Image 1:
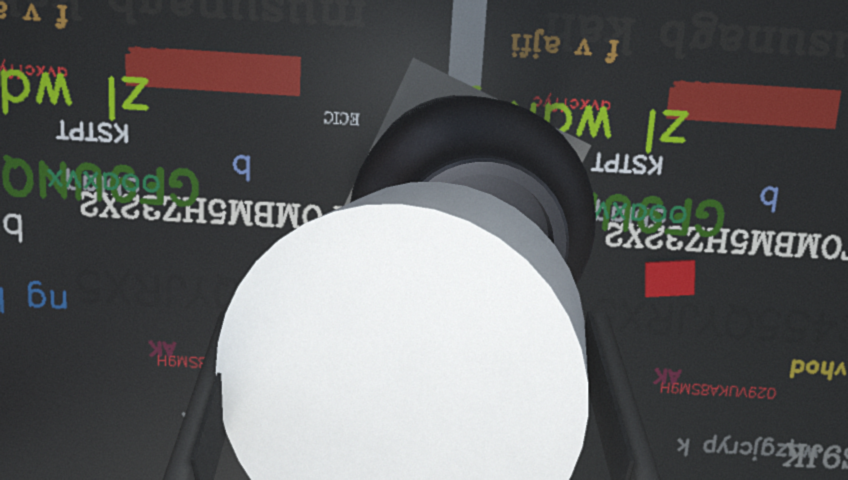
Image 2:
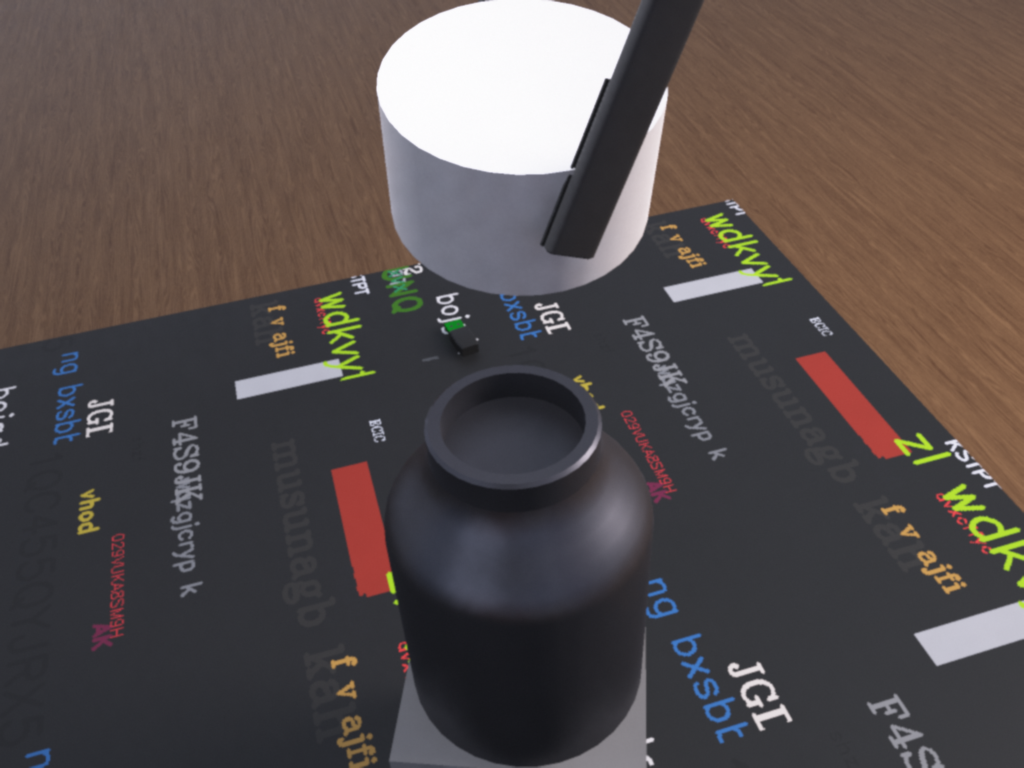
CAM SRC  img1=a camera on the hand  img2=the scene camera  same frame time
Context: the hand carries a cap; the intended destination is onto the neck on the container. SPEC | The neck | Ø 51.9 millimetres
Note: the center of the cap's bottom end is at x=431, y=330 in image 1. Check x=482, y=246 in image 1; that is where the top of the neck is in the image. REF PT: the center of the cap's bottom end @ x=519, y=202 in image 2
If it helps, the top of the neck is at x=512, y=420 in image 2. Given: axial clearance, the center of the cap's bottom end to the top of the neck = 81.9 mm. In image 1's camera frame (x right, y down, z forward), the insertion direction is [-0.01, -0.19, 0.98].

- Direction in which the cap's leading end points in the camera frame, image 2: [-0.01, 0.61, 0.79]
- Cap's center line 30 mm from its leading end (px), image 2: x=522, y=87
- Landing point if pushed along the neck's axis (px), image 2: x=531, y=458
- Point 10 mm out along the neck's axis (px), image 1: x=484, y=253
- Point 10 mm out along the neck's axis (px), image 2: x=511, y=395

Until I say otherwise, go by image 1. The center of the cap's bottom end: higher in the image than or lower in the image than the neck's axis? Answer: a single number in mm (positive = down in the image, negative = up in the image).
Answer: 0

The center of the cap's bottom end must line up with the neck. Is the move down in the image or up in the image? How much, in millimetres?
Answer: 0 mm
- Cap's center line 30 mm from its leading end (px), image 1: x=396, y=388
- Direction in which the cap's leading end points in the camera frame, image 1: [0.19, -0.18, 0.97]
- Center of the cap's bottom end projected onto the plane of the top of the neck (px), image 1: x=426, y=244
